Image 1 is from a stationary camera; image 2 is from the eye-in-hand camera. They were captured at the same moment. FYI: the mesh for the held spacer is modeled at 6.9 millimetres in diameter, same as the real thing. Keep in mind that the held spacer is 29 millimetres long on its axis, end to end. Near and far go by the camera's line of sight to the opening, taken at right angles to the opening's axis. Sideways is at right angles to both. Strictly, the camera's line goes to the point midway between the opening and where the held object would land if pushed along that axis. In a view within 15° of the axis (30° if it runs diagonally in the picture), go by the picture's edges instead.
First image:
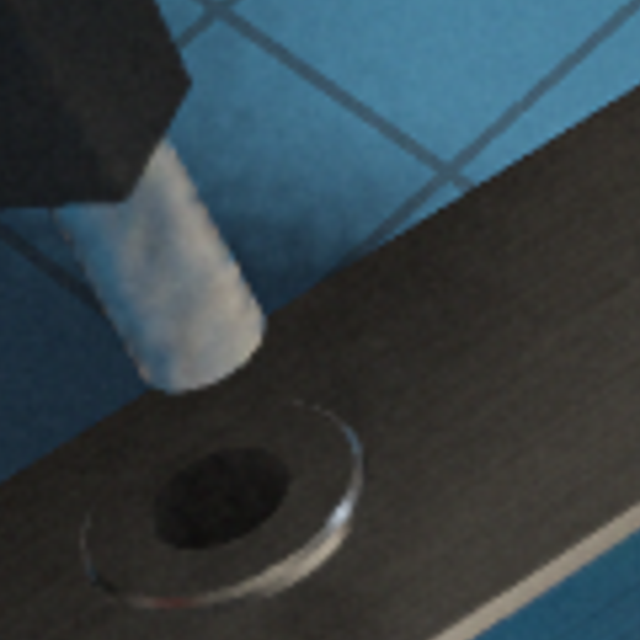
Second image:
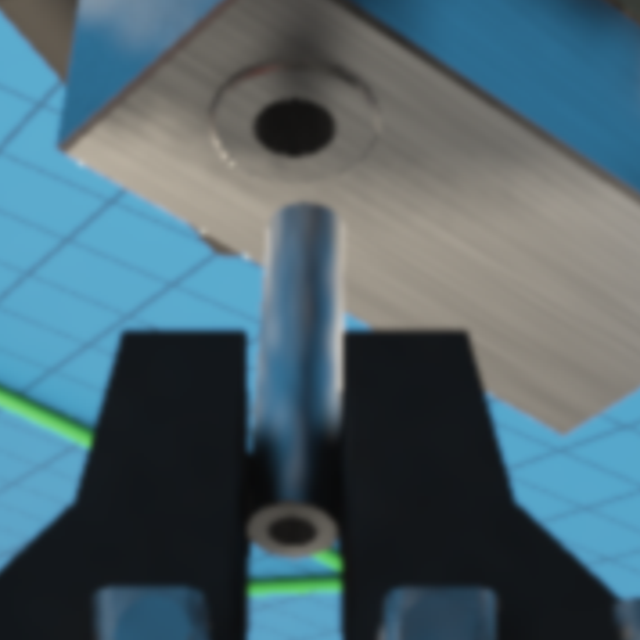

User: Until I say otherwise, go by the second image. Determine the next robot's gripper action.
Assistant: Tilt the held spacer's rear end 2° right and 2° away from the camera, pivoting on its leading end. Move the held spacer 1 mm left and 2 mm towards the camera. Then slide it straight in.
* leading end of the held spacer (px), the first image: (201, 343)
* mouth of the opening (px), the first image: (219, 497)
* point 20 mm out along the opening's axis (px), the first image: (85, 211)
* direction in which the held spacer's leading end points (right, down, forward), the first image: [0.30, 0.74, 0.60]
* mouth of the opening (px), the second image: (294, 128)
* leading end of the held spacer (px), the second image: (306, 230)
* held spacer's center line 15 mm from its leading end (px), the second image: (299, 370)
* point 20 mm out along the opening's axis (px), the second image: (294, 305)
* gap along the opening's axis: 10 mm
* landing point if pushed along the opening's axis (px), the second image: (305, 146)
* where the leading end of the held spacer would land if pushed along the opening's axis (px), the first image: (266, 483)
